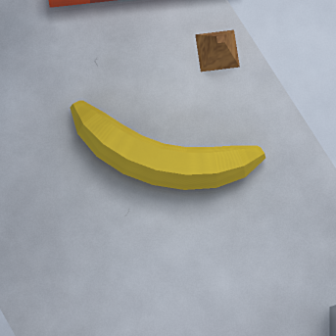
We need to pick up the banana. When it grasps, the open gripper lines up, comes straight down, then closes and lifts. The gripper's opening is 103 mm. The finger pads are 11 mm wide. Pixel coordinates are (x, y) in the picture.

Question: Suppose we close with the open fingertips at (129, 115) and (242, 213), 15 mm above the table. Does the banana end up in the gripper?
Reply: No
